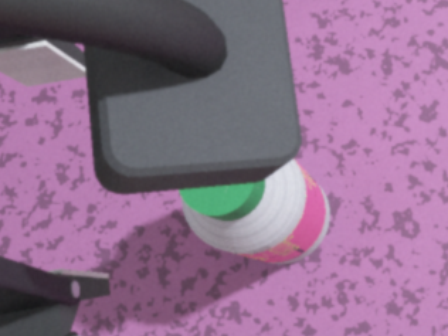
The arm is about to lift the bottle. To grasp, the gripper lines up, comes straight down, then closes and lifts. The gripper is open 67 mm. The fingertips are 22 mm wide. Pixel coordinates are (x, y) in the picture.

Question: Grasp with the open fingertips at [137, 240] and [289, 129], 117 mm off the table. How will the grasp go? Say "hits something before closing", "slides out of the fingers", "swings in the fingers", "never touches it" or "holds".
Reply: holds
